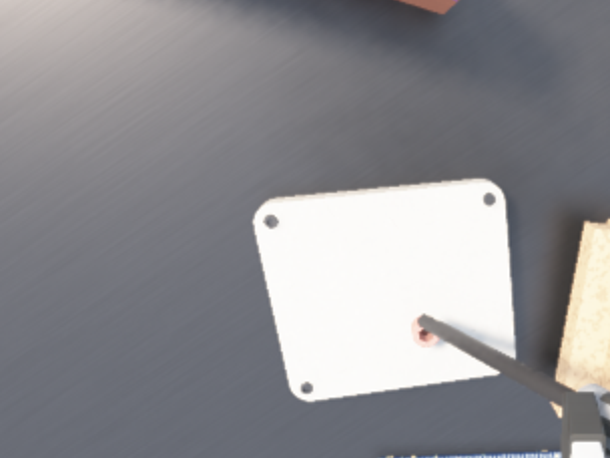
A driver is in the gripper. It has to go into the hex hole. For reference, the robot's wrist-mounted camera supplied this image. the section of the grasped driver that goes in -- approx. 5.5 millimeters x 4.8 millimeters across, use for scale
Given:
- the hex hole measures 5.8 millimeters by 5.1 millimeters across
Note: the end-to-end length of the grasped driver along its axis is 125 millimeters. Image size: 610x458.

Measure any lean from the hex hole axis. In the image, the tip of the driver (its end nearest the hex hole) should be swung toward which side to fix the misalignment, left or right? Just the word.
right
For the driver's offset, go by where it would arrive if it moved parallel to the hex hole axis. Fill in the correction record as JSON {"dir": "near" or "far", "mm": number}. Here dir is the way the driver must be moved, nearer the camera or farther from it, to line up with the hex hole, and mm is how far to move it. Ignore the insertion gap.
{"dir": "far", "mm": 7}
